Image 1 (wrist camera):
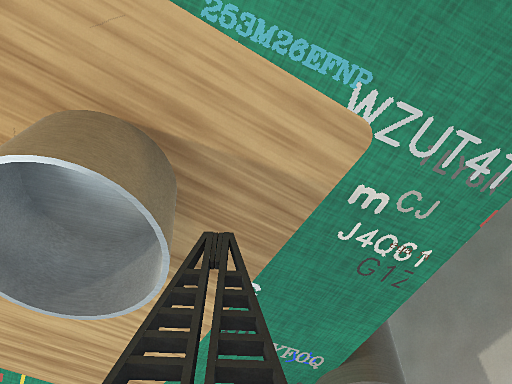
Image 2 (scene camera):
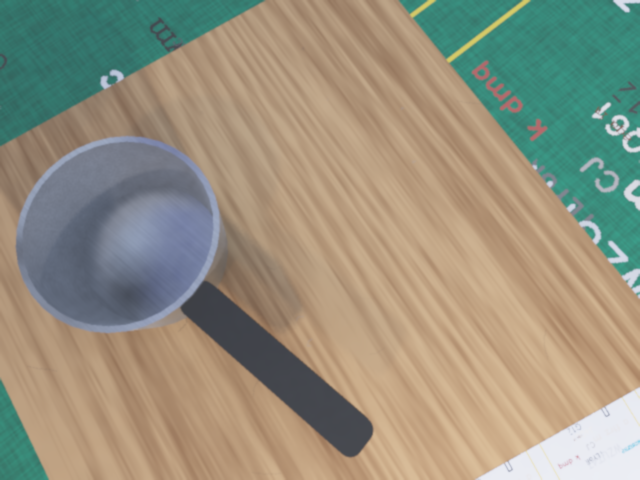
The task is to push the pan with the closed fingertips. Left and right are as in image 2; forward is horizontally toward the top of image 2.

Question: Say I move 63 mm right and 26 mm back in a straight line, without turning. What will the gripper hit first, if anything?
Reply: Nothing
